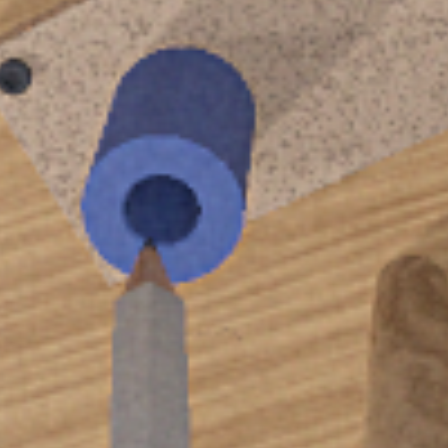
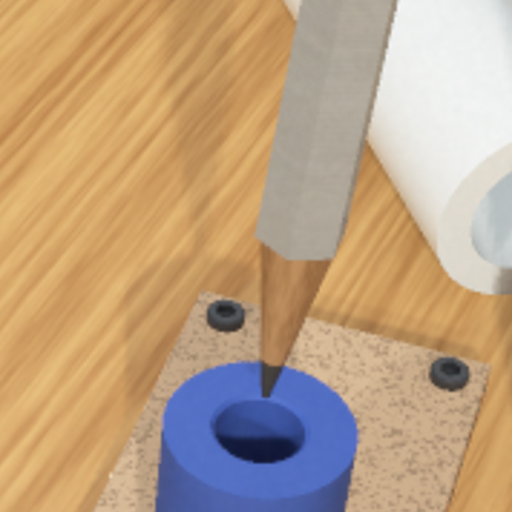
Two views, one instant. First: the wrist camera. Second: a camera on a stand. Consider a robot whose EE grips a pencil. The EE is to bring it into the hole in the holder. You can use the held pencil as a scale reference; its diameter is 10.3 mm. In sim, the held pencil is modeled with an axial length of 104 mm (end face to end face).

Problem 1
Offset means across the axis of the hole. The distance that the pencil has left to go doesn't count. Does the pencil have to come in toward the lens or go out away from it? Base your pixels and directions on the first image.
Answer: in

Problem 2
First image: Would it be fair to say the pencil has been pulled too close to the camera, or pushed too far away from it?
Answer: pushed

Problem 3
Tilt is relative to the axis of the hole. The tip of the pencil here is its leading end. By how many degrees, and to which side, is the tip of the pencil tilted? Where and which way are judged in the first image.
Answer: 6° to the left

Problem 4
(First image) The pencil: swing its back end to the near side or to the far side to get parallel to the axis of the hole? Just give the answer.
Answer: far side

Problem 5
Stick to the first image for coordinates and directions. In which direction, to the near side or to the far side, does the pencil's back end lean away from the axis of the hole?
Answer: near side
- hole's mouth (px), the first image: (162, 211)
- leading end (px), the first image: (148, 240)
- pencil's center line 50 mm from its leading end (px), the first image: (149, 431)
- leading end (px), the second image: (265, 395)
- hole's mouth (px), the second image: (260, 428)
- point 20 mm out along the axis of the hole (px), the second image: (277, 301)
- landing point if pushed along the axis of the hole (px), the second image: (259, 438)
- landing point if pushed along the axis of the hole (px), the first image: (153, 218)
